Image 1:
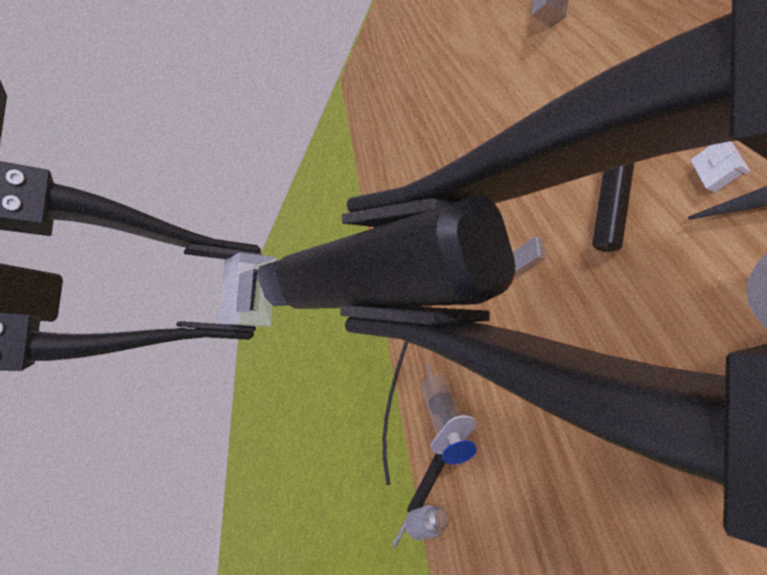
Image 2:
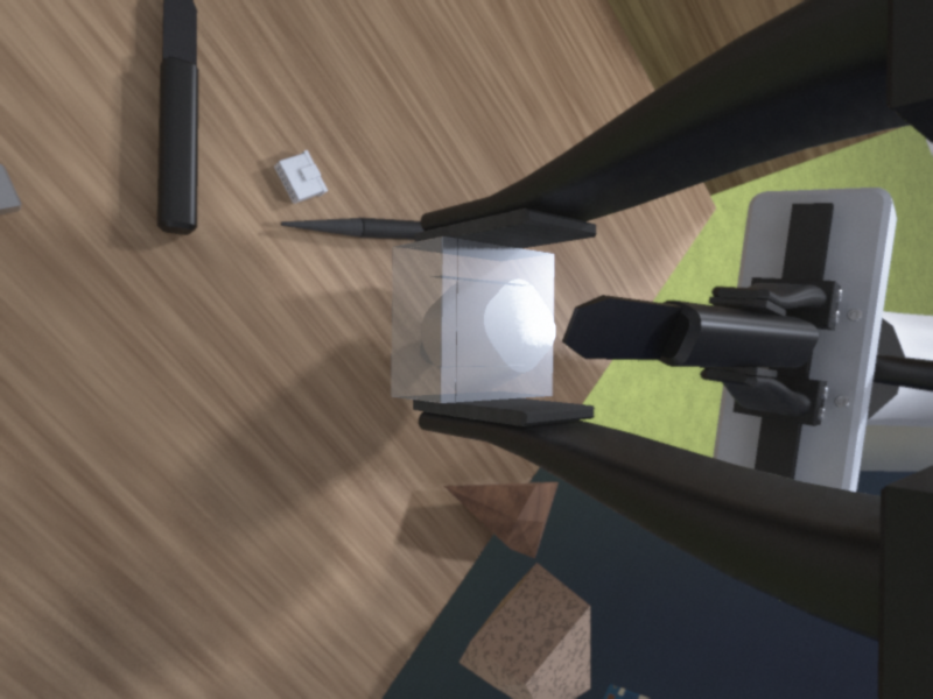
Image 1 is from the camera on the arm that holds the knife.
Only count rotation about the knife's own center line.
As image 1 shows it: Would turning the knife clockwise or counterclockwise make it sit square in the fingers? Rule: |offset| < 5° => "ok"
Clockwise

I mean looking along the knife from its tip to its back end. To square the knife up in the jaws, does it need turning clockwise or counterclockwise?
Counterclockwise

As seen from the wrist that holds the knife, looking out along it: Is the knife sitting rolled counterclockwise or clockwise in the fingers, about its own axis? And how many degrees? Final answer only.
20° counterclockwise

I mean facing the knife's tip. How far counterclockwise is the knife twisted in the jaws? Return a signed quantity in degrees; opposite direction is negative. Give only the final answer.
-20

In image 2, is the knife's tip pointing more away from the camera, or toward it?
Toward

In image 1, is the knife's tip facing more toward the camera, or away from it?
Away
